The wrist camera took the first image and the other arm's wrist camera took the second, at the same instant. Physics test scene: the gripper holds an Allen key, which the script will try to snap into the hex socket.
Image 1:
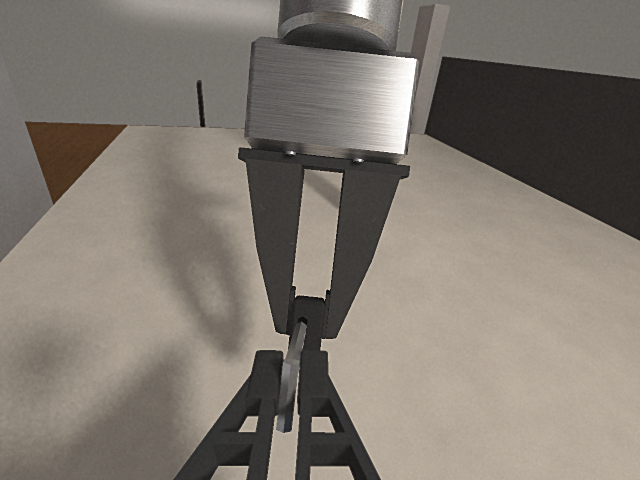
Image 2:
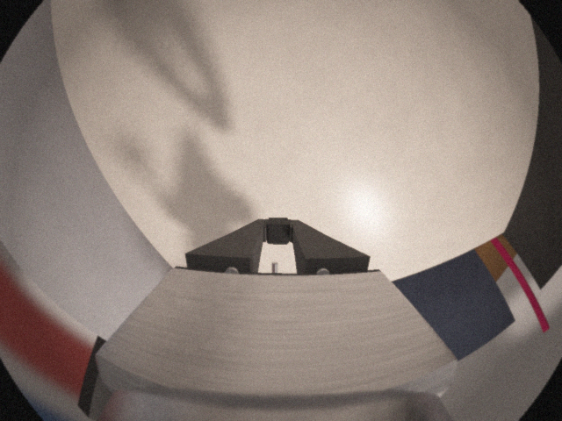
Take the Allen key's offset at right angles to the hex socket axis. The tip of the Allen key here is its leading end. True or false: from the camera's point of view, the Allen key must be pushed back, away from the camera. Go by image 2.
True
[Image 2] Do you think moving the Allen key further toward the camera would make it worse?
Yes
